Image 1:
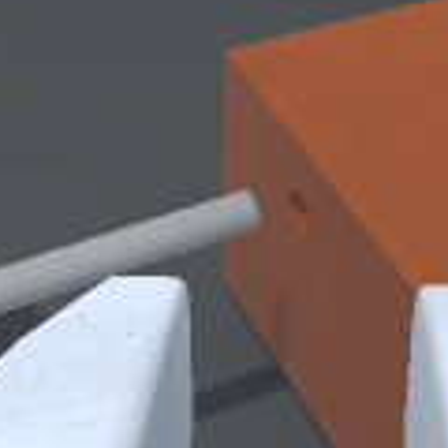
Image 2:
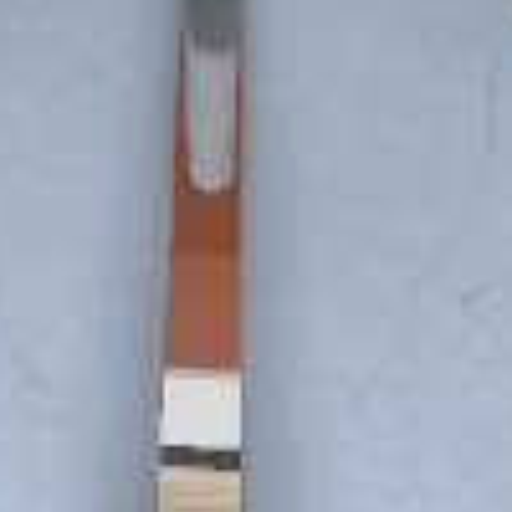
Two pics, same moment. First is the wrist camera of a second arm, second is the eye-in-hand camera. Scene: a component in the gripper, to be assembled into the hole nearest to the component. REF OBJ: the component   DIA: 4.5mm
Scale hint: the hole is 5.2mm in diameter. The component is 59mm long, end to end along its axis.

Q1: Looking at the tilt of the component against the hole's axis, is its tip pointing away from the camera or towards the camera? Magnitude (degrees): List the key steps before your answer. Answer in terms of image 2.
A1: If it were straight, the component would be seen about 23° from end-on
It's seen about 23° from end-on
Its rear end leans 23 - 23 = 0°
Answer: 0°

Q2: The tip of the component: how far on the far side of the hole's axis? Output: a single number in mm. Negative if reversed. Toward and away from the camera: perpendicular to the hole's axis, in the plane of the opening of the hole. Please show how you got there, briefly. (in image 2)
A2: Image 2: tip at [210, 172], hole at [209, 173]
Image 1: tip at [250, 209], hole at [298, 210]
Let g be the gap along the axis, d the offset away from image 2's camera, and s the offset to the right in image 2
s ≈ 0.2 mm
In image 2 it looks 0.1 mm out along the axis: 0.39 g + 0.92 d = 0.1
In image 1 it looks 5.2 mm out along the axis: 0.93 g + 0.27 d + 0.25 s = 5.2
Solving: g = 6.3 mm, d = -2.6 mm
Answer: -2.6

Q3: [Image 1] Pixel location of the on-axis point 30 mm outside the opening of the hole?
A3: [56, 289]

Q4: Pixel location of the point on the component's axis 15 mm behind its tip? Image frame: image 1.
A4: [127, 248]

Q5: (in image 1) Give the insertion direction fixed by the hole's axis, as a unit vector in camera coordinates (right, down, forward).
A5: [0.87, -0.29, 0.39]

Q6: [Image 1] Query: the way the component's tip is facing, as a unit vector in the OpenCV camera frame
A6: [0.87, -0.30, 0.39]

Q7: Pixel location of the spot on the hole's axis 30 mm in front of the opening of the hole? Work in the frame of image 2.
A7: [211, 42]

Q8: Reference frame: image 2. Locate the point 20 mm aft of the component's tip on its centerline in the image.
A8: [211, 86]

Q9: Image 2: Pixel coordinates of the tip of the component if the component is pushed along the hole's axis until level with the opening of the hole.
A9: [210, 194]

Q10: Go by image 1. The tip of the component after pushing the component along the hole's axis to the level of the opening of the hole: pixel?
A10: [299, 193]

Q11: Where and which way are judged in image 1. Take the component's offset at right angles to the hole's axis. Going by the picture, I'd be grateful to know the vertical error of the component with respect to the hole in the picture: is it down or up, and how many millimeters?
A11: Up, 1.9 mm

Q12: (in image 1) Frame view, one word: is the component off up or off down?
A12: up
